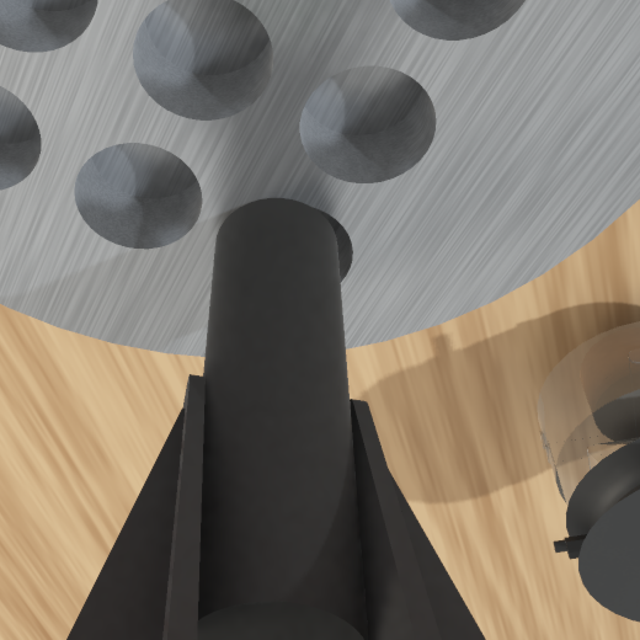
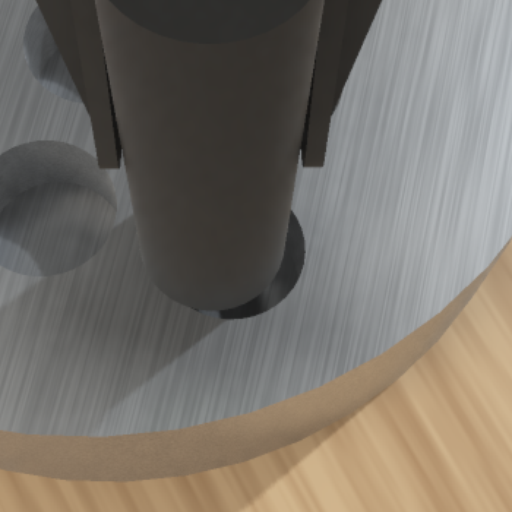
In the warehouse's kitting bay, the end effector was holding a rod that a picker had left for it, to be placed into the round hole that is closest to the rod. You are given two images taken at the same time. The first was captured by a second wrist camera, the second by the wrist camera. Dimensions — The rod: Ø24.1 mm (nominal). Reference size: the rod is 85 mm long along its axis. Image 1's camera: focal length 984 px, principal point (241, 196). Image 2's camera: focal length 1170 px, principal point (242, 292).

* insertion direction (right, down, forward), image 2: [-0.02, 0.31, 0.95]
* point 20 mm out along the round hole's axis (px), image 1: (291, 322)
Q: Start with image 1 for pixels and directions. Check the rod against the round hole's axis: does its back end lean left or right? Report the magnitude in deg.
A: 0°
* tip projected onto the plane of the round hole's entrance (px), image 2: (212, 241)
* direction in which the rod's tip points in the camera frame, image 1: [0.03, -0.56, 0.83]
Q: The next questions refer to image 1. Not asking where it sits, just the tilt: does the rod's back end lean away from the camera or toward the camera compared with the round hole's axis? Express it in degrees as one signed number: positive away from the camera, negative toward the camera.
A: 0
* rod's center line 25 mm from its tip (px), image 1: (275, 334)
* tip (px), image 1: (276, 248)
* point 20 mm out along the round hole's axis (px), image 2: (233, 202)
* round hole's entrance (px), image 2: (231, 248)
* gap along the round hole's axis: 0.1 mm
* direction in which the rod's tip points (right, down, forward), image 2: [-0.02, 0.31, 0.95]
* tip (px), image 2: (212, 241)
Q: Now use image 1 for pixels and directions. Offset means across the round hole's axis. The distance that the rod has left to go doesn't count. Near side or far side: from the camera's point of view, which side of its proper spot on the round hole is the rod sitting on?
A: Near side
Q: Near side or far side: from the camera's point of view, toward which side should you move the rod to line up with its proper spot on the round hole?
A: Far side
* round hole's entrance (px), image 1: (290, 255)
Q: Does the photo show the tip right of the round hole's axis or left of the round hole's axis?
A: left
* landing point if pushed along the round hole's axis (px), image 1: (276, 247)
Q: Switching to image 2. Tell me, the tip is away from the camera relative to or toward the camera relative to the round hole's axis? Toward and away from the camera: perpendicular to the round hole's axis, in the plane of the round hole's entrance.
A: away
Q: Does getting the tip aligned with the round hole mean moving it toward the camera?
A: yes
